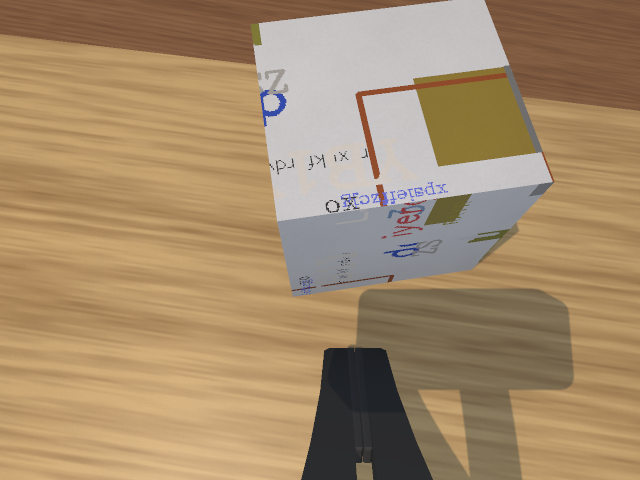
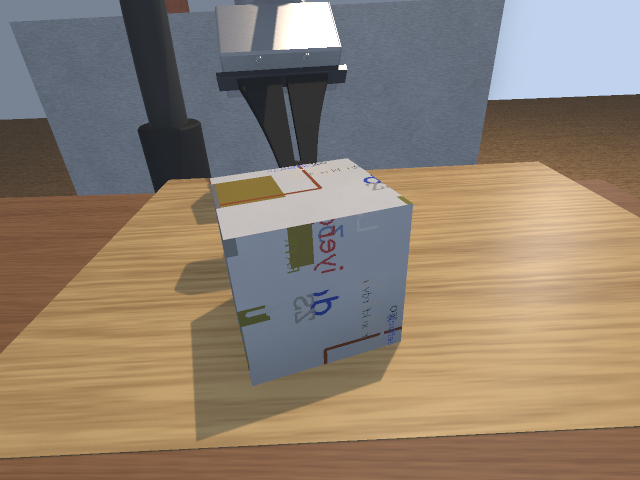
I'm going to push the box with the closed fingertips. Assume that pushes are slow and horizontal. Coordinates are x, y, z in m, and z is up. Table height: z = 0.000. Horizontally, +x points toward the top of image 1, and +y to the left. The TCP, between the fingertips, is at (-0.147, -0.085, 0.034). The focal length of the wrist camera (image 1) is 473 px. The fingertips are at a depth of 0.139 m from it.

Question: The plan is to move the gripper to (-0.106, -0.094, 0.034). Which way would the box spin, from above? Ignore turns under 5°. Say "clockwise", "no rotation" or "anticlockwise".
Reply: no rotation

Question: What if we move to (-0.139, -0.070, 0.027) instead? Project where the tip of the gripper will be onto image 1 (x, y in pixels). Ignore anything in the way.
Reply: (303, 329)

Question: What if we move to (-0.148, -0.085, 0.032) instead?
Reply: (353, 356)

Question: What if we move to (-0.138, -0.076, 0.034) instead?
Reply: (322, 322)

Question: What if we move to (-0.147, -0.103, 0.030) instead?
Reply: (413, 355)

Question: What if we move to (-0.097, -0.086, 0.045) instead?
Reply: (354, 183)

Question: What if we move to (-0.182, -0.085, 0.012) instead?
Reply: (350, 476)

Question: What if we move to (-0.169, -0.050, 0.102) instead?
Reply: (143, 434)
